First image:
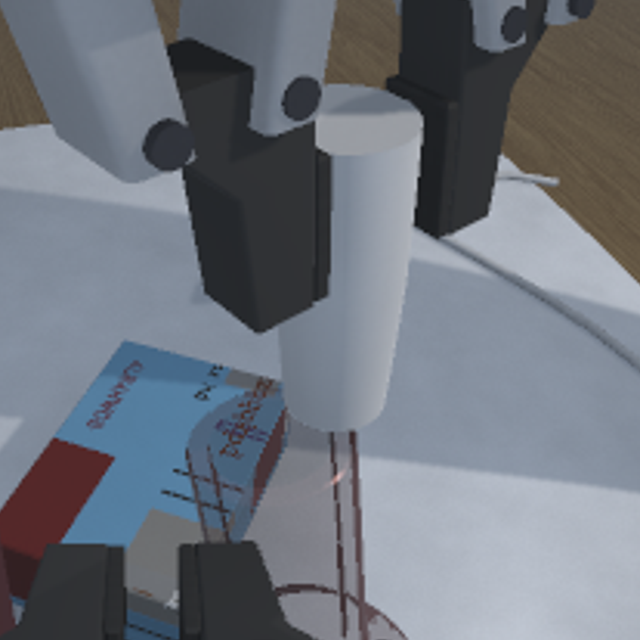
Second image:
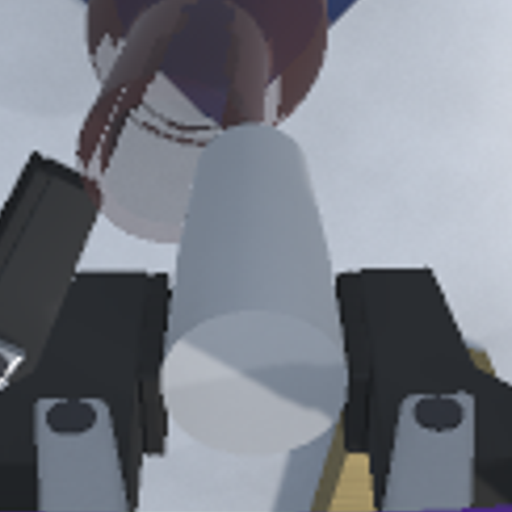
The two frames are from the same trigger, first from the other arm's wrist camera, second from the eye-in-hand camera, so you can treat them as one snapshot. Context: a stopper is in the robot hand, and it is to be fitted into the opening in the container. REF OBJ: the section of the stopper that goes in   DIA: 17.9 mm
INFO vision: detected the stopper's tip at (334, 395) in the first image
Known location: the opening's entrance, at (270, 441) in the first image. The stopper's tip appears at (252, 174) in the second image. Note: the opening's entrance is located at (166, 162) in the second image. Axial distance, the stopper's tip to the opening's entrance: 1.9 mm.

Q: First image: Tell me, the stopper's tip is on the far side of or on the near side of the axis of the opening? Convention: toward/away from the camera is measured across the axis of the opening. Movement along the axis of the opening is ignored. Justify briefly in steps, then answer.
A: The first image: tip at (334, 395), opening at (270, 441)
The second image: tip at (252, 174), opening at (166, 162)
Let g be the gap along the axis, d the offset away from the first image's camera, and s the offset to the right in the first image
s ≈ 9.9 mm
In the first image it looks 5.3 mm out along the axis: 0.74 g + 0.67 d - 0.03 s = 5.3
In the second image it looks -1.8 mm out along the axis: 0.4 g - 0.87 d + 0.29 s = -1.8
Solving: g = 1.9 mm, d = 6.2 mm
Answer: Far side

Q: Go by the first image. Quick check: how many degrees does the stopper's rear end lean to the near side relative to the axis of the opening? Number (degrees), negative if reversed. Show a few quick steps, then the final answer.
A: Tip at (334, 395)
30 mm back along its center line: (341, 220)
If it were straight, that would be at (316, 215)
The difference has a component of 6.5 px to the near side
At about 3.91 px/mm, that's 6.5 / 3.91 = 1.7 mm
Its rear end leans asin(1.7 / 30) = 3° that way, so its tip points to the far side
Answer: 3

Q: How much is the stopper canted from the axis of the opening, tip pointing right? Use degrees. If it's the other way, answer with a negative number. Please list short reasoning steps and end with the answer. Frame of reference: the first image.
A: Tip at (334, 395)
30 mm back along its center line: (341, 220)
If it were straight, that would be at (316, 215)
The difference has a component of 23.2 px right
At about 7.79 px/mm, that's 23.2 / 7.79 = 3.0 mm
Its rear end leans asin(3.0 / 30) = 6° that way, so its tip points left
Answer: -6

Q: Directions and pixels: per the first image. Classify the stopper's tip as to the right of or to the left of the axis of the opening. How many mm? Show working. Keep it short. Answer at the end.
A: Tip at (334, 395), opening at (270, 441)
Gap along the axis ≈ 1.9 mm
Pushed straight in, it lands at (335, 405)
Its miss has a component of 68.2 px right
Scale that way ≈ 6.87 px/mm
Offset = 68.2 / 6.87 = 9.9 mm
Answer: Right, 9.9 mm
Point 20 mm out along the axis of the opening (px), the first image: (254, 328)
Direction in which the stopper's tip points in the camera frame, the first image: [0.09, 0.76, 0.64]
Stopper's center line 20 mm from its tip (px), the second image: (253, 255)
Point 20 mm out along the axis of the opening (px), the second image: (147, 226)
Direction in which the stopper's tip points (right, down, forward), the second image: [0.00, -0.38, 0.92]
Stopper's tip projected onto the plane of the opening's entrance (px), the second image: (253, 168)
